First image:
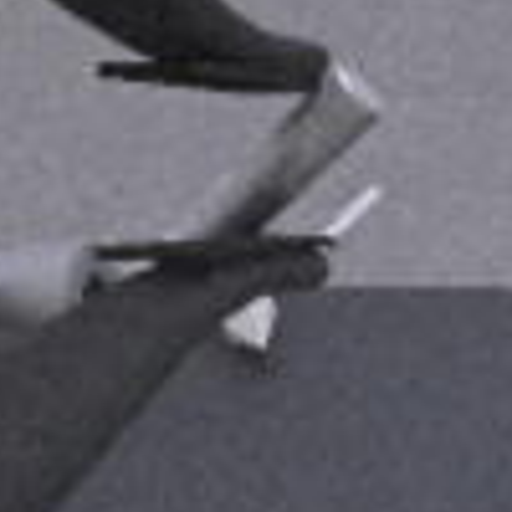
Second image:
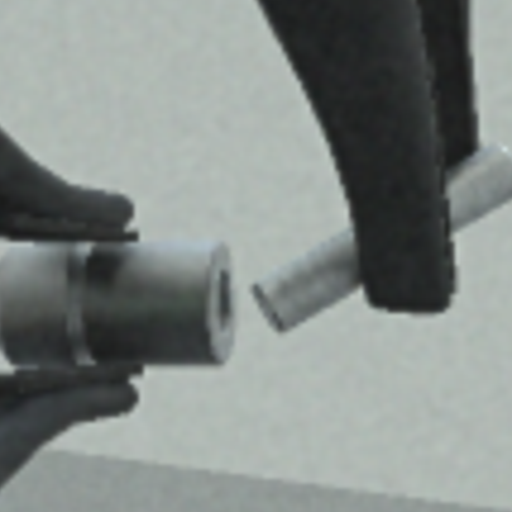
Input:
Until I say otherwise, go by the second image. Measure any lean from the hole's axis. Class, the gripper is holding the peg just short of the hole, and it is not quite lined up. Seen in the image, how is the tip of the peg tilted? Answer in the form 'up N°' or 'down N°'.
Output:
down 29°
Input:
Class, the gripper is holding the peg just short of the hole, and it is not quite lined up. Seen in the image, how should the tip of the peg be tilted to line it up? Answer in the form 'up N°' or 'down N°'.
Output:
up 29°
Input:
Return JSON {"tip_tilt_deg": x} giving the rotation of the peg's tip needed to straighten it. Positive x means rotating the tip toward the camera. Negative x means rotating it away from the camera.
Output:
{"tip_tilt_deg": -20}
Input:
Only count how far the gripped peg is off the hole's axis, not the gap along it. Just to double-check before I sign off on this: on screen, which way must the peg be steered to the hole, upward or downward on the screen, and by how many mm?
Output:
Upward, 0.9 mm
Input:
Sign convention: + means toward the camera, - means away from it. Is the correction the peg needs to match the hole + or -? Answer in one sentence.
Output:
The correction is +.
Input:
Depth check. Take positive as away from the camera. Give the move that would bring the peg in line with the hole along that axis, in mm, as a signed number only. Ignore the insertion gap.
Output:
-1.2
